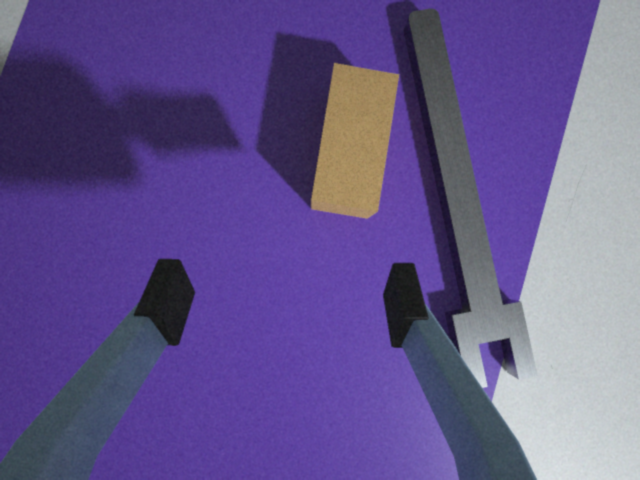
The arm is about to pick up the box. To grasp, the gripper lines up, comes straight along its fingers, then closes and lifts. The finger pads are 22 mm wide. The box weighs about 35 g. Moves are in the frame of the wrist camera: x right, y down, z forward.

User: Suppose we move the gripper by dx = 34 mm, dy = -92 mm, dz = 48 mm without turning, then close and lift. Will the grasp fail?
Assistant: Yes.

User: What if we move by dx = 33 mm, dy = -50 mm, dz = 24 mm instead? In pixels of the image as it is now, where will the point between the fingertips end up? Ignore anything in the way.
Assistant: [357, 174]

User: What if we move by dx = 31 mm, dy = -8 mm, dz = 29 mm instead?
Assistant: [353, 255]
